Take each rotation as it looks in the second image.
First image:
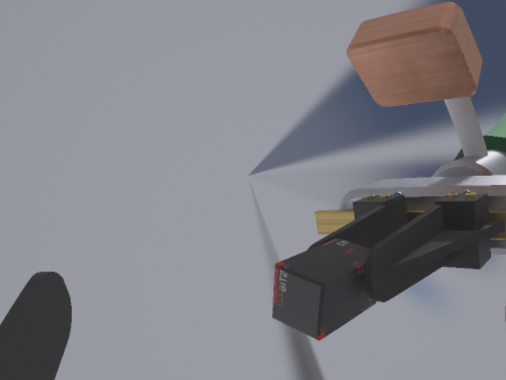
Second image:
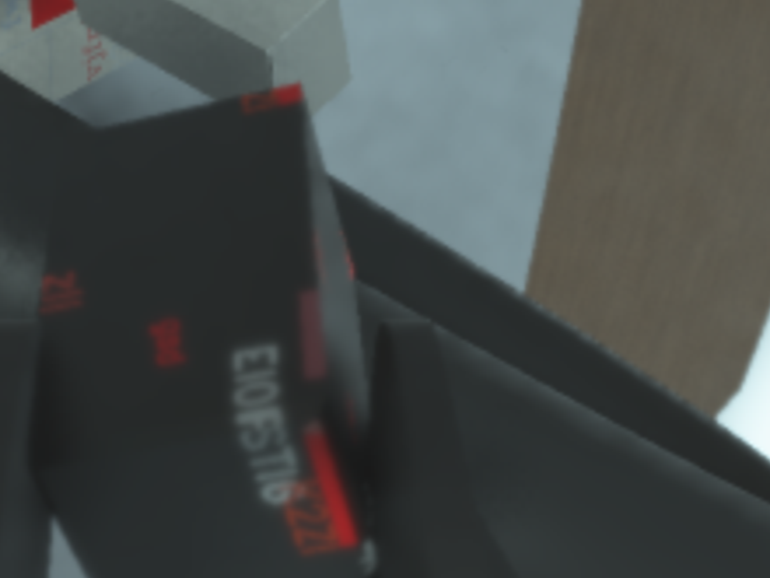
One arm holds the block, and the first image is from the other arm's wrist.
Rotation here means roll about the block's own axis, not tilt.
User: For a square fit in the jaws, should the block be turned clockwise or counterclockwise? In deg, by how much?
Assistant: Clockwise, 15°

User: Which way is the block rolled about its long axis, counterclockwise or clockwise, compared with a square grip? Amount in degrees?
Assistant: Counterclockwise, 15°

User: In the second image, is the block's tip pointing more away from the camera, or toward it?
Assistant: Away
